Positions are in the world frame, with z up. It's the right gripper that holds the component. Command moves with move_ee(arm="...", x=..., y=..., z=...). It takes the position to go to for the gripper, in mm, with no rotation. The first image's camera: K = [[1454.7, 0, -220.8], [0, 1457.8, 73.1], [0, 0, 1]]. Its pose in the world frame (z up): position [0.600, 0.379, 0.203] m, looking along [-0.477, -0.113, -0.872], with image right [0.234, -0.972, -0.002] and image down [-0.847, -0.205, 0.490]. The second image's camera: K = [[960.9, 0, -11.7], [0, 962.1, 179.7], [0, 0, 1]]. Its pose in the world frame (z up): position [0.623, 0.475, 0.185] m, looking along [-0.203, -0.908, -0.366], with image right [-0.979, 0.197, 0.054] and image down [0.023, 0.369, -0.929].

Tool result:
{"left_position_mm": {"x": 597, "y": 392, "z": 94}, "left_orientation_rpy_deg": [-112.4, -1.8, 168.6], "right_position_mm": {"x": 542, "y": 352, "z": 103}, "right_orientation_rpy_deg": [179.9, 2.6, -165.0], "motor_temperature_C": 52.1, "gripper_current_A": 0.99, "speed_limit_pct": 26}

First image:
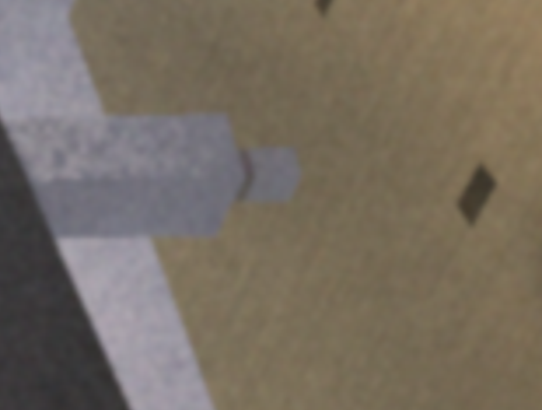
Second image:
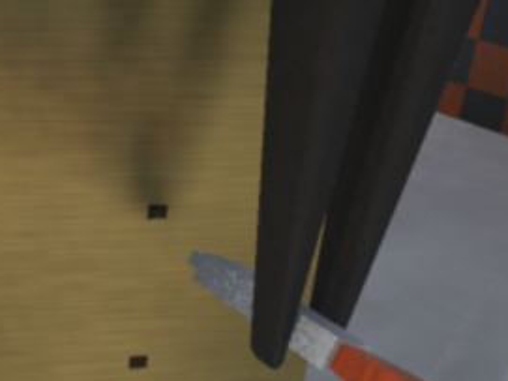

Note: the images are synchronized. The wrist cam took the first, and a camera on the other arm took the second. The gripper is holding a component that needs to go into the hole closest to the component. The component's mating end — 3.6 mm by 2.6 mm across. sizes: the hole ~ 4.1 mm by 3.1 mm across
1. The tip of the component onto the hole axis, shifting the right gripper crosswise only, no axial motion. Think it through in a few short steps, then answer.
Now at {"x": 542, "y": 352, "z": 103}
Move by {"x": 4, "y": 0, "z": 4}
x: 542 + 4 = 546
y: 352 + 0 = 352
z: 103 + 4 = 107
Final answer: move_ee(arm="right", x=546, y=352, z=107)

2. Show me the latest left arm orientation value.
[-112.4, -1.8, 168.6]
